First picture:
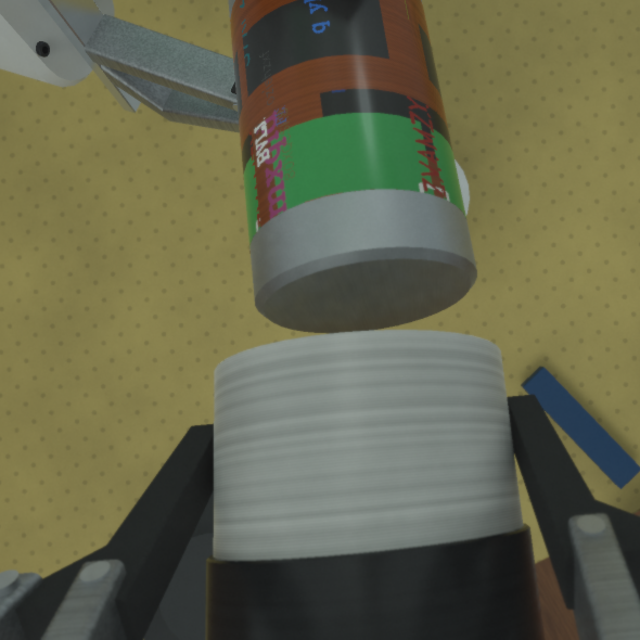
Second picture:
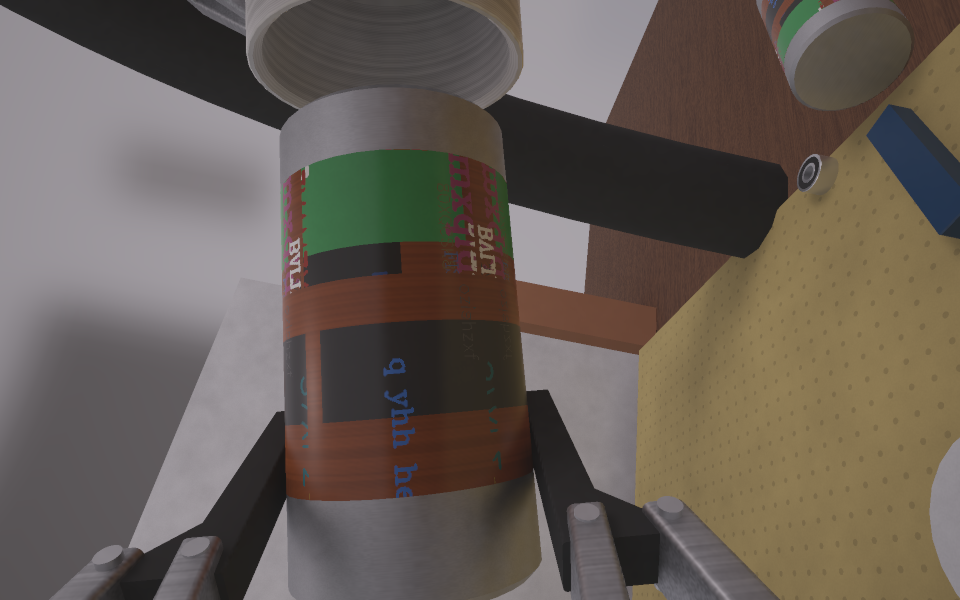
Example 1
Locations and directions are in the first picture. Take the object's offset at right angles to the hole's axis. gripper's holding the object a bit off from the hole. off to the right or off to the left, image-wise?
to the right
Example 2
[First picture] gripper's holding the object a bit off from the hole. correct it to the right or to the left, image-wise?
to the left
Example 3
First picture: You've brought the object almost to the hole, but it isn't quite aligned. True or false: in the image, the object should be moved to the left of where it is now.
True
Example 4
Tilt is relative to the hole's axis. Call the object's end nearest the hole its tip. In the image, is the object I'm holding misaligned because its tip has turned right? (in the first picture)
Yes
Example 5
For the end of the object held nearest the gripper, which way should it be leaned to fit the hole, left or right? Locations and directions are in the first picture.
right
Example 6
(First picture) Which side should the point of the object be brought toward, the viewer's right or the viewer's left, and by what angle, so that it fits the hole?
The viewer's left, 4°
